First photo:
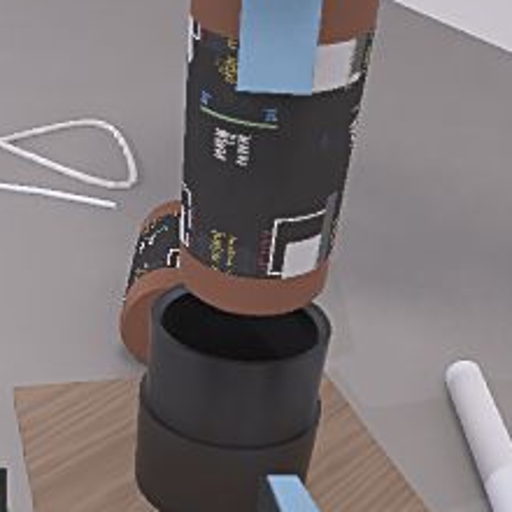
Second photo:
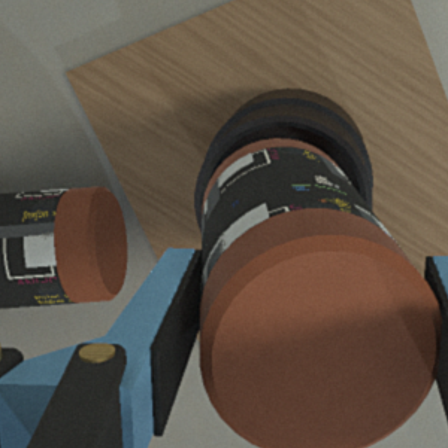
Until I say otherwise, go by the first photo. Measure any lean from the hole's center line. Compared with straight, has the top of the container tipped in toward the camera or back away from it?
It has tipped 8.5 degrees in toward the camera.

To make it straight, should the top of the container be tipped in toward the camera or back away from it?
It should be tipped 8.5 degrees back away from the camera.

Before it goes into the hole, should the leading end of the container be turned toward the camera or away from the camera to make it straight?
toward

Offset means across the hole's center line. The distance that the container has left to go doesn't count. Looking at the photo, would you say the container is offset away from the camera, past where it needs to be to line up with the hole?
Yes

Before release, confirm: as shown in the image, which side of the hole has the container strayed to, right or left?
Right

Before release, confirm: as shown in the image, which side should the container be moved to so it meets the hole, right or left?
Left

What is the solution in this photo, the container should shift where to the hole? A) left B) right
A
